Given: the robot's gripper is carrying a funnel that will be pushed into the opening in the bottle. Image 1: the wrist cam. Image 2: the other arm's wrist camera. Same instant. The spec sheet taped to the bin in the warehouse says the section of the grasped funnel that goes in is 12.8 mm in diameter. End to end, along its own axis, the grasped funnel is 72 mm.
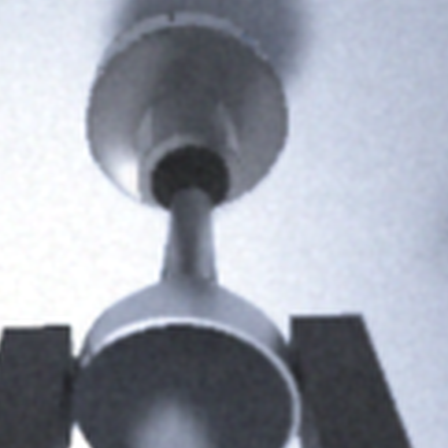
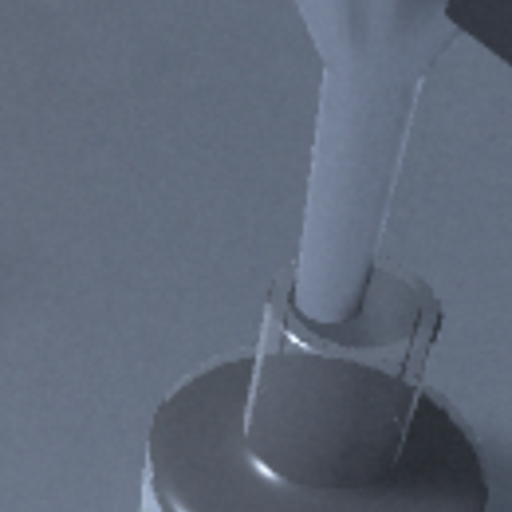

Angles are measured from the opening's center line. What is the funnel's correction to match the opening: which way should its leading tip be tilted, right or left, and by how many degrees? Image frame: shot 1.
Left, 3.1 degrees

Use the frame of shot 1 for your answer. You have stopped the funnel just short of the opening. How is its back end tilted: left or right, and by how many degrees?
Left, 3.1°

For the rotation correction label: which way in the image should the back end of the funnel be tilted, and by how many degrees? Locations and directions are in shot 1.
Right, 3.1°

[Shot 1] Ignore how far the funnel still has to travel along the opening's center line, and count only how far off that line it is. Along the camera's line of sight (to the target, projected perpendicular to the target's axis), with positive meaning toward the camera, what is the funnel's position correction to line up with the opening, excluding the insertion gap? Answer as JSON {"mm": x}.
{"mm": 5}

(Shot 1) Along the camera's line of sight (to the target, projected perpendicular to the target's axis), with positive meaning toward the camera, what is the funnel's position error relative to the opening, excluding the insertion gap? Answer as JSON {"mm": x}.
{"mm": -5}
